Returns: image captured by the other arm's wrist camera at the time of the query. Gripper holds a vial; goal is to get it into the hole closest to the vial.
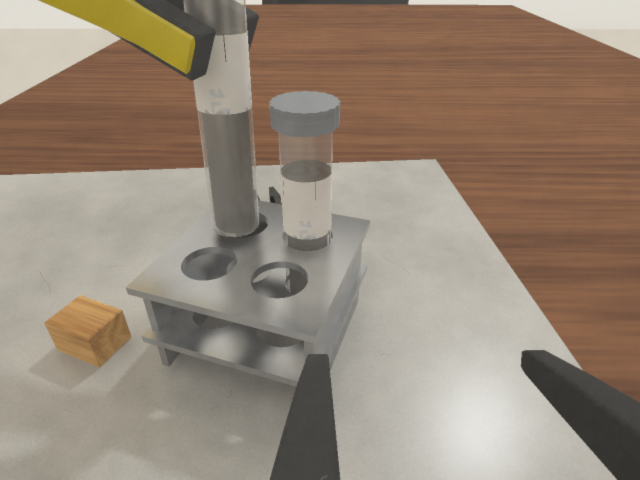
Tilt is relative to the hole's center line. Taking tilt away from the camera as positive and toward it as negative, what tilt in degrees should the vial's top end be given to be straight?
-2°
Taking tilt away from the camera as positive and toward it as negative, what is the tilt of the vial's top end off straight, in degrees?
+2°
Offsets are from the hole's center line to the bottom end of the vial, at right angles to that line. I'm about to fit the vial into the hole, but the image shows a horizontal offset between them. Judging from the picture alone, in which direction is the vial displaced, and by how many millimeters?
Left, 3.2 mm.
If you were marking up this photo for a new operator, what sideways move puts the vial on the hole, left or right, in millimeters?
Right, 3.2 mm
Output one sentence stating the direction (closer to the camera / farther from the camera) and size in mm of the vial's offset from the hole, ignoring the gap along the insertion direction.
The vial is 4.2 mm closer to the camera.
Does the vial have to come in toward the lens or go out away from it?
out
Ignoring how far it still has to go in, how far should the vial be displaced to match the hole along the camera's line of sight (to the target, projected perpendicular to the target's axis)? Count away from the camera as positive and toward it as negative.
+4.2 mm
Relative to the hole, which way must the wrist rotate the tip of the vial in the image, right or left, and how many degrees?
Right, 2 degrees
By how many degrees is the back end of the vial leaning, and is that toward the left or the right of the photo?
2°, toward the right.
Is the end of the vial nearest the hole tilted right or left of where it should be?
left
